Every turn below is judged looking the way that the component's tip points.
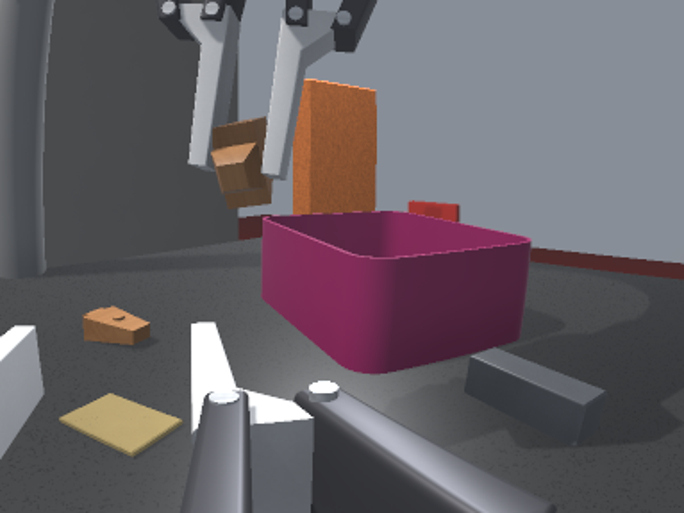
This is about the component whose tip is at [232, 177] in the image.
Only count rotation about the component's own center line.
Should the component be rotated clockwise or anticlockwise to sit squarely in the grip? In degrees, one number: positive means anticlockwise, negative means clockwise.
16
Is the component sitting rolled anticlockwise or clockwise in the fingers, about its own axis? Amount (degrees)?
16° clockwise
